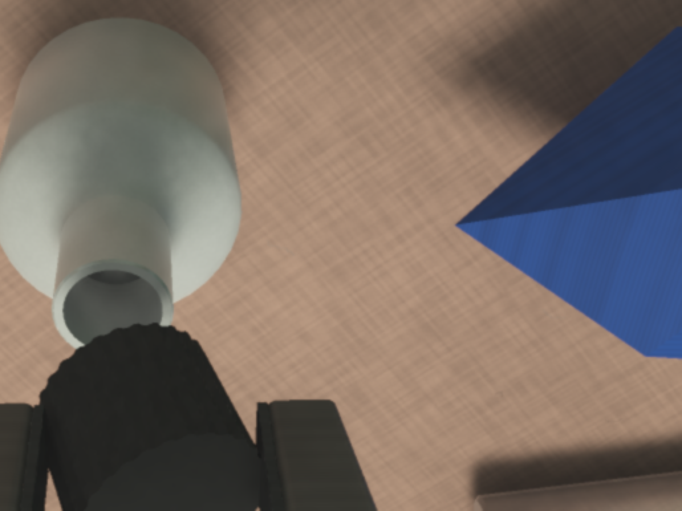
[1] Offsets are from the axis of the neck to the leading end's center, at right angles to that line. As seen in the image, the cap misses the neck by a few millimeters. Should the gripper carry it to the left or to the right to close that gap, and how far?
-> To the left, 1.9 mm

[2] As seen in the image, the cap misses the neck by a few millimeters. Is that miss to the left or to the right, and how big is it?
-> To the right, 1.9 mm

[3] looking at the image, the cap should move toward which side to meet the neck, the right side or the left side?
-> the left side

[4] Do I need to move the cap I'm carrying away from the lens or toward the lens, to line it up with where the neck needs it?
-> I need to move it away from the lens.

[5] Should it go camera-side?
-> No.

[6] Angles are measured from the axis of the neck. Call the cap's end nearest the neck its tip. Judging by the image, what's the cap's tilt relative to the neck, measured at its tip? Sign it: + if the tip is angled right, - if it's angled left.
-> -20°

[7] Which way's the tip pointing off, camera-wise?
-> Toward the camera.

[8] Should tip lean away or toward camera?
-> away
